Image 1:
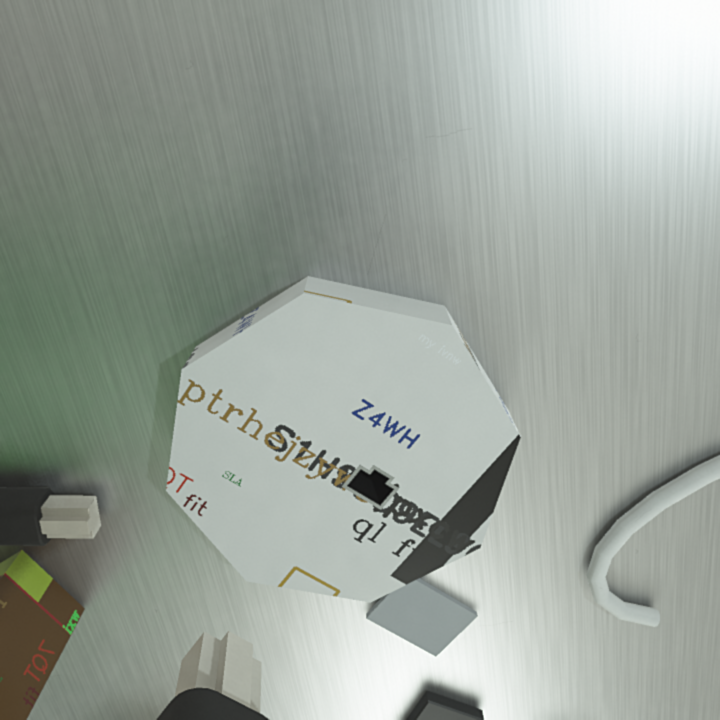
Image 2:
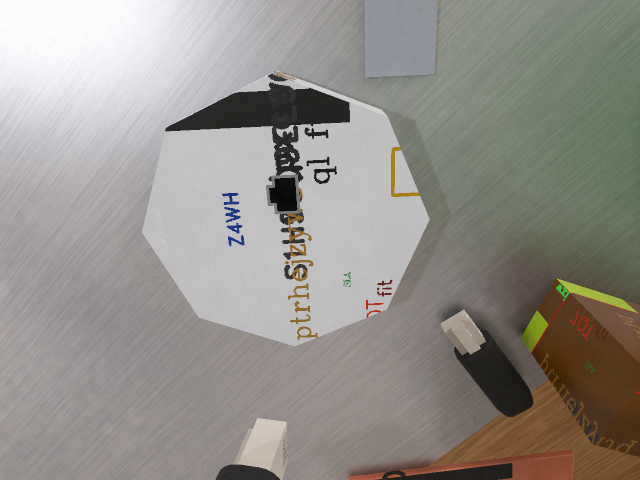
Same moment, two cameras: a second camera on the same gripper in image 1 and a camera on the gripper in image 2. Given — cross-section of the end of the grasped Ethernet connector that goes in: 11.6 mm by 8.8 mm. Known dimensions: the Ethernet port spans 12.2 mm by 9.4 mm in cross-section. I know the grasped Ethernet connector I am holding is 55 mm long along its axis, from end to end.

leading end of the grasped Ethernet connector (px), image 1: [222, 660]
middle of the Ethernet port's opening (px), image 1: [370, 487]
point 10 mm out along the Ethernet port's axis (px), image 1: [371, 507]
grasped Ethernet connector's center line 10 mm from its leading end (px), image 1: [217, 705]
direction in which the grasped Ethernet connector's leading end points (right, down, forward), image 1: [-0.12, -0.26, 0.96]
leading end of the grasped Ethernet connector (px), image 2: [273, 439]
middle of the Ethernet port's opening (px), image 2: [286, 194]
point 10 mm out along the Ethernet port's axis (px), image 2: [284, 203]
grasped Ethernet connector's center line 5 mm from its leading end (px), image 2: [266, 456]
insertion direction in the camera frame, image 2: [0.00, -0.39, 0.92]
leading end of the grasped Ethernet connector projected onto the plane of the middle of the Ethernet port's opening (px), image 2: [292, 277]
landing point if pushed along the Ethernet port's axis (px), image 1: [276, 431]
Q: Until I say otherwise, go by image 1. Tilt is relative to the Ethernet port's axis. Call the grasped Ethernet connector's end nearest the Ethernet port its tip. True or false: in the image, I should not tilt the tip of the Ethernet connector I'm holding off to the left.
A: True
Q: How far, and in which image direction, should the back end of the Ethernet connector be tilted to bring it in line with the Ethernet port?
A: 6° to the left
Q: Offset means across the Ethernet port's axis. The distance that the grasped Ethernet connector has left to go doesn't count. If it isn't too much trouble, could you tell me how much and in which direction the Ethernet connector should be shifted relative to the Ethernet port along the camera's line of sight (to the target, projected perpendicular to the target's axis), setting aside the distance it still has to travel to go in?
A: 16.0 mm away from the camera
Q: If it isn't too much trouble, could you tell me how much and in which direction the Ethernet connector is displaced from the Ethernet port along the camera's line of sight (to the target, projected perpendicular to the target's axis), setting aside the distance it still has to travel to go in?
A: 16.0 mm toward the camera
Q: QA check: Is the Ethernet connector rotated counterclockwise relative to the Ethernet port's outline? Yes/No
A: No
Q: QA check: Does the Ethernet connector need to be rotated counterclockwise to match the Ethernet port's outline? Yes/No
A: Yes
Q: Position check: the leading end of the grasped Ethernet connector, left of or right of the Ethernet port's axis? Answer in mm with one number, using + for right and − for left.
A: -28.5
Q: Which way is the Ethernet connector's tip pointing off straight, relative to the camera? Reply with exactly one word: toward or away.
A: away
